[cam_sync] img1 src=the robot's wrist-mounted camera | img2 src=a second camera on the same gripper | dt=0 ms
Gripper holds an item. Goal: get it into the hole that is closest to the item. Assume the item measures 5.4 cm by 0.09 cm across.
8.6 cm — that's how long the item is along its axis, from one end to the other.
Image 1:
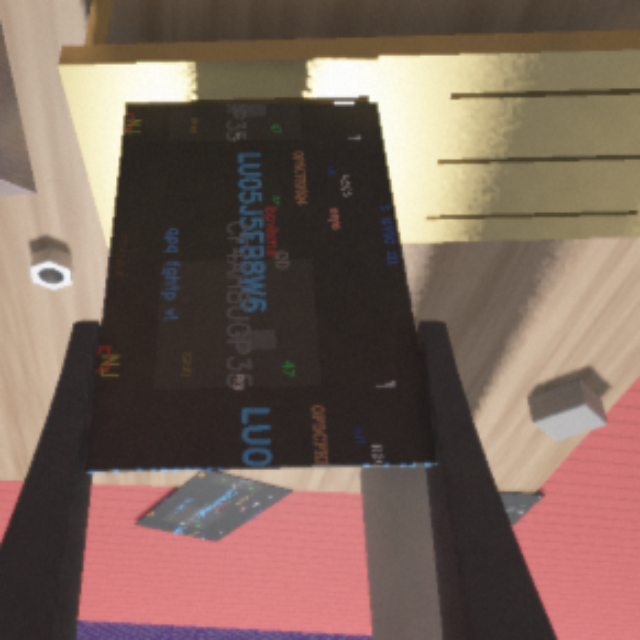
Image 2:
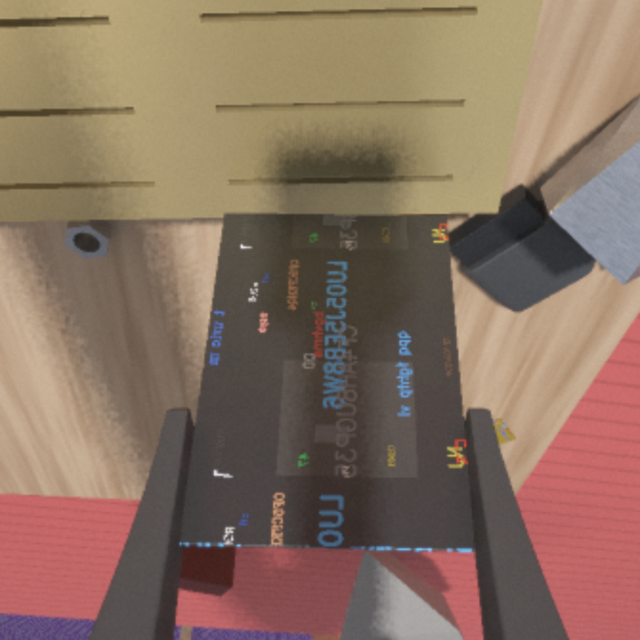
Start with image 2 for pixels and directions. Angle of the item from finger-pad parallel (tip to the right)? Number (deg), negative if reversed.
1
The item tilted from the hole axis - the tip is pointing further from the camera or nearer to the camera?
Nearer
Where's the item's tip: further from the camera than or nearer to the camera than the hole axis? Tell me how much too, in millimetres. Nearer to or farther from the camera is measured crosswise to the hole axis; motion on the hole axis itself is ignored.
4.8 mm further
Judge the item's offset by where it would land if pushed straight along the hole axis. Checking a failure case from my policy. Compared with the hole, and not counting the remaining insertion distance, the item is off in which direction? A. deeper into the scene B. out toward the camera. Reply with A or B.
A
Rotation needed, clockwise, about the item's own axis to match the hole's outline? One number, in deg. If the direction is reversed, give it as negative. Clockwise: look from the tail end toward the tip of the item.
-2
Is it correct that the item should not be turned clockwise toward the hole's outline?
Yes
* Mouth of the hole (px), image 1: [246, 101]
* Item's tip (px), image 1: [251, 105]
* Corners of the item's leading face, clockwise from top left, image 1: [131, 105], [371, 101], [371, 105], [131, 108]
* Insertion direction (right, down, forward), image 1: [-0.01, -0.83, 0.55]
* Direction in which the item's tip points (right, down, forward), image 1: [-0.02, -0.82, 0.58]
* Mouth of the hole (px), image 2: [340, 180]
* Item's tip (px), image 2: [335, 215]
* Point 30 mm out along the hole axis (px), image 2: [340, 269]
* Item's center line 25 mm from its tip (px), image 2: [333, 293]
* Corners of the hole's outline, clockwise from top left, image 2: [230, 179], [451, 175], [450, 180], [231, 185]
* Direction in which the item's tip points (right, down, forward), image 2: [0.02, -0.86, 0.51]
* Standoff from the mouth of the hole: 6.9 mm
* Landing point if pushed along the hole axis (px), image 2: [335, 196]
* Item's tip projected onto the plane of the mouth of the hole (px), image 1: [251, 83]
